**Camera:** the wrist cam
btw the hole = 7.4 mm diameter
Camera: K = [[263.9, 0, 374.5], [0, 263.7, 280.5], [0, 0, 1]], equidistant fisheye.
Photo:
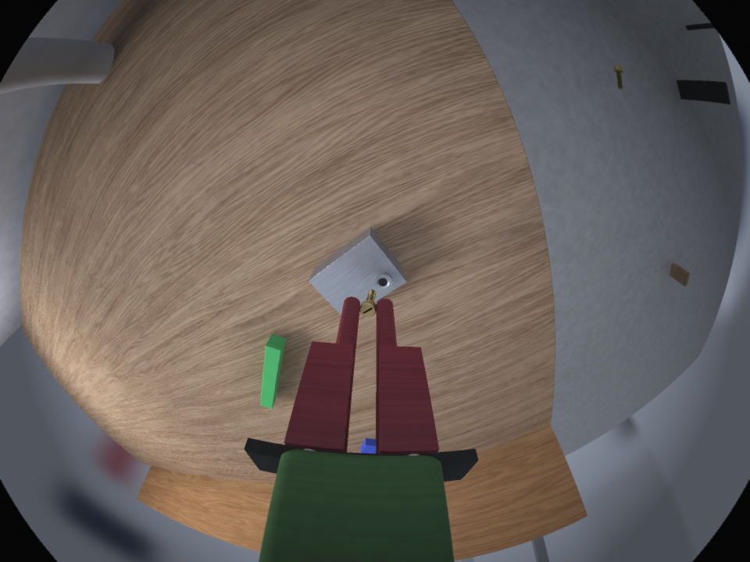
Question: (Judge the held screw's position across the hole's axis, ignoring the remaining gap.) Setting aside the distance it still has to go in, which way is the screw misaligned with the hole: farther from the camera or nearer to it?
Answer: Farther

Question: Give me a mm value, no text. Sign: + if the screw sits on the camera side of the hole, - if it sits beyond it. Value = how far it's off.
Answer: -2.3

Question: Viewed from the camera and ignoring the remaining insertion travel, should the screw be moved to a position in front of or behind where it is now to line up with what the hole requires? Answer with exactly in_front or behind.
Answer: in_front

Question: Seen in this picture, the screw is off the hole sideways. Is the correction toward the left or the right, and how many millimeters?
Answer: Toward the right, 8.4 mm

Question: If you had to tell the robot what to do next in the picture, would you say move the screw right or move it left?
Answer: I'd say move it right.

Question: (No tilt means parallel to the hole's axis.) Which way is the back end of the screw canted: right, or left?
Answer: It's canted left.

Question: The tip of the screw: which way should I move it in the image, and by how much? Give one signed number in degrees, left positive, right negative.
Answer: 6°
